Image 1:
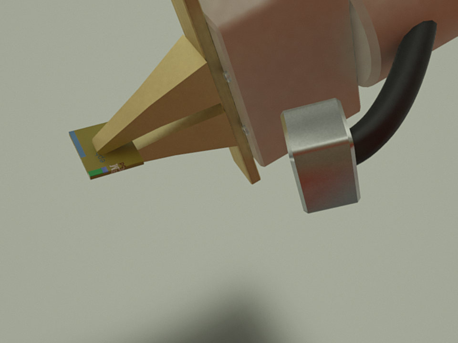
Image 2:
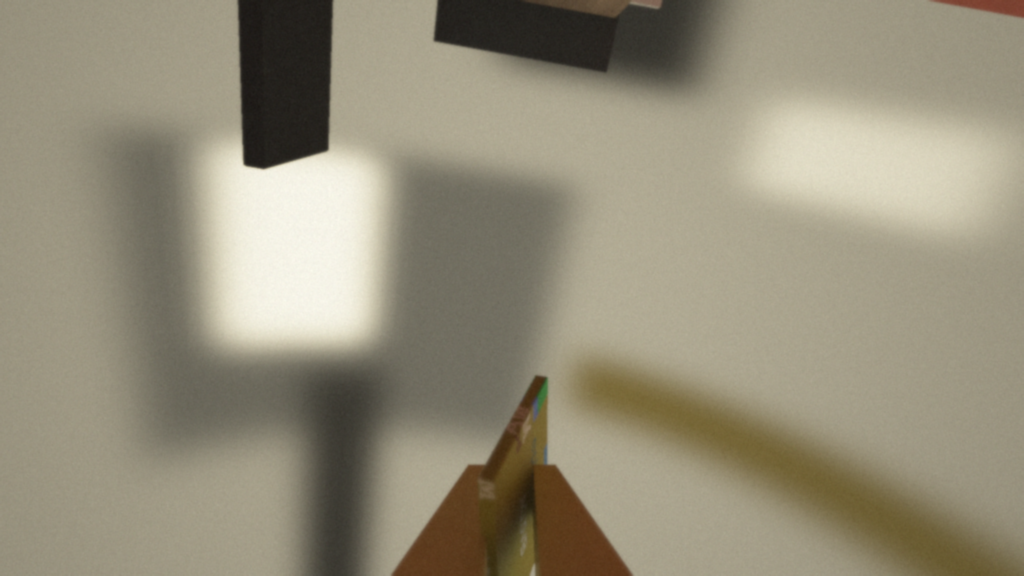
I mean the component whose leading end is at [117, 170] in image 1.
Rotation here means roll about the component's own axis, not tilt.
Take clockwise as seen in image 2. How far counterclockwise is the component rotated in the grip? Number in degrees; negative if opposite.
-19

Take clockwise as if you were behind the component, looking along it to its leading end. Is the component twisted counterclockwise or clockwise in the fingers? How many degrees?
19° counterclockwise

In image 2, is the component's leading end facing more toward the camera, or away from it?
Toward

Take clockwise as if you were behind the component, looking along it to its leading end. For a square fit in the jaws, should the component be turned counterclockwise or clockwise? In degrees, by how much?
19° clockwise
